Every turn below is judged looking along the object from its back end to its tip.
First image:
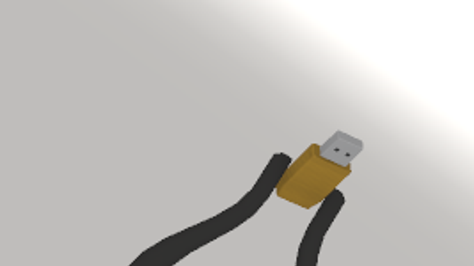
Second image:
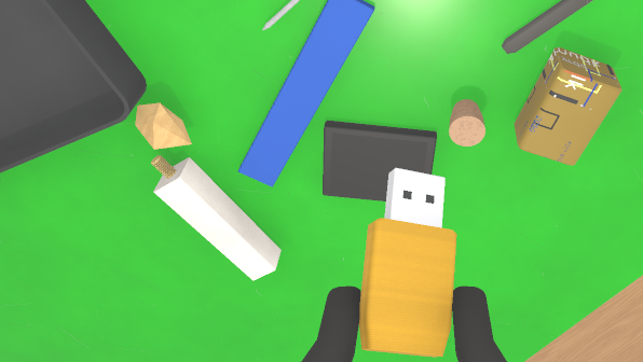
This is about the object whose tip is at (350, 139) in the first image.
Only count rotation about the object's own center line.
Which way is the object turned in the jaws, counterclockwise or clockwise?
clockwise

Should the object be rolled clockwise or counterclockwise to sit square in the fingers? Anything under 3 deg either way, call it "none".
counterclockwise
